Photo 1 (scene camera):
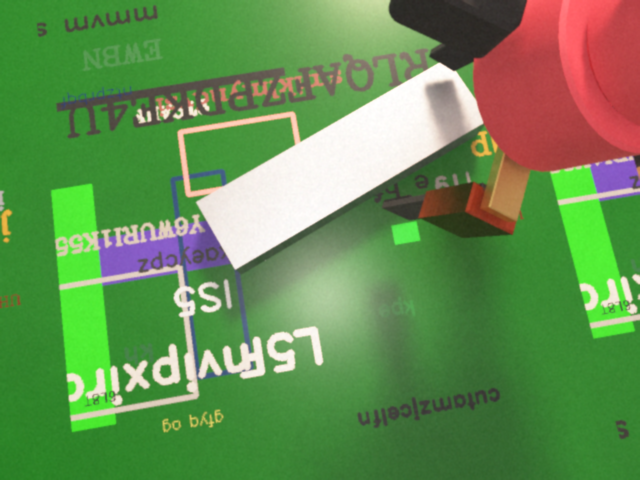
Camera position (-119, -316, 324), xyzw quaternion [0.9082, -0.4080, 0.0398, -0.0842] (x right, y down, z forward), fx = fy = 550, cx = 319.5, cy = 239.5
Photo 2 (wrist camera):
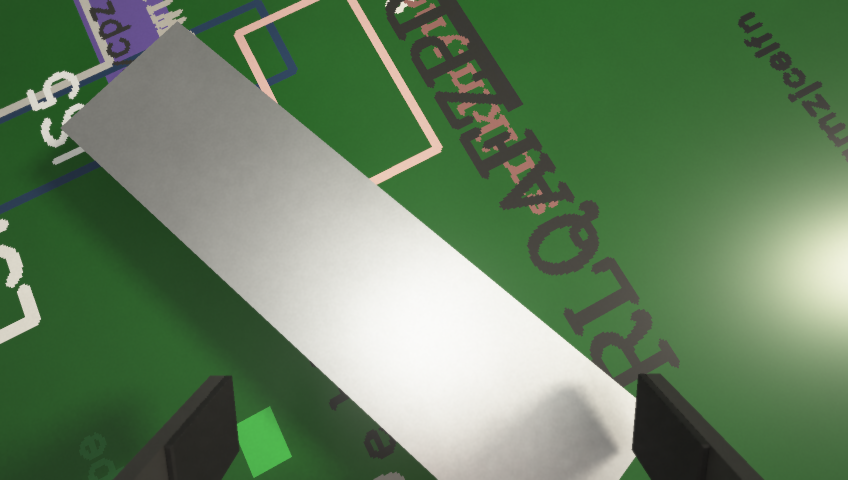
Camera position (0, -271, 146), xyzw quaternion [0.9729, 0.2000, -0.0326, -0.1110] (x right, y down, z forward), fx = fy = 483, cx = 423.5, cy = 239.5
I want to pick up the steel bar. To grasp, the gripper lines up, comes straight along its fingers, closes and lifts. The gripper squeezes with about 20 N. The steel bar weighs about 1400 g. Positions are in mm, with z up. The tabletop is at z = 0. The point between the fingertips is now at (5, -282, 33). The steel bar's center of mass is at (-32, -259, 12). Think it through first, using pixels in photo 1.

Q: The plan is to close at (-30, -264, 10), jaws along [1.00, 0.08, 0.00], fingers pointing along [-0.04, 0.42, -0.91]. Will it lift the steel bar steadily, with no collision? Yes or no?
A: Open fingertips: (307, 229) and (394, 115)
Their height above the table: 10 mm
Way in: a finger hits the steel bar at (422, 120).
Answer: No
